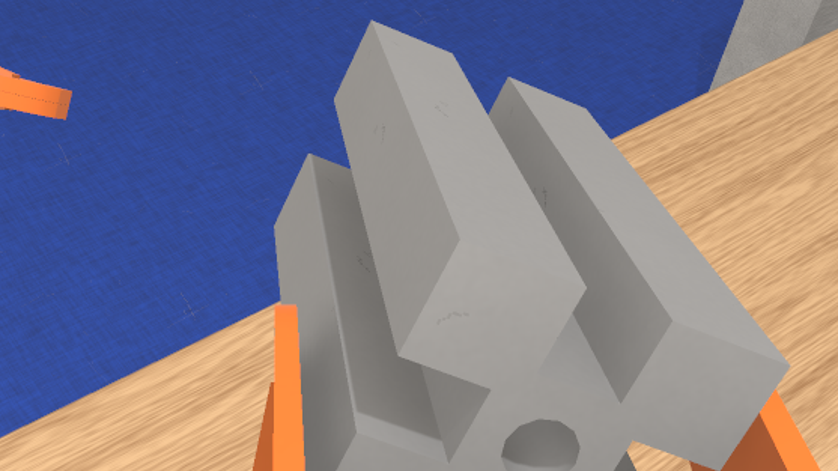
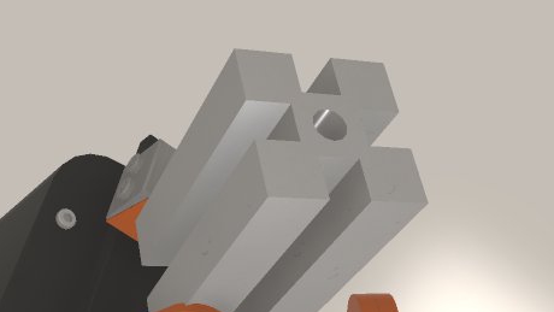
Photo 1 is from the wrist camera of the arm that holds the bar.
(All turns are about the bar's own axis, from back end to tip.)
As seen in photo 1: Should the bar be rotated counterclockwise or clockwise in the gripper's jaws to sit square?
Counterclockwise
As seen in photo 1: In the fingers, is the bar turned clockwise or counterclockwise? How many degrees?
Clockwise, 24.2°
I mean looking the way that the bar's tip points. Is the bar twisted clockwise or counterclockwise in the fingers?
Clockwise
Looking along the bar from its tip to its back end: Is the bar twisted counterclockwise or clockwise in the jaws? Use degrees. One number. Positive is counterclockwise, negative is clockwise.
+24.2
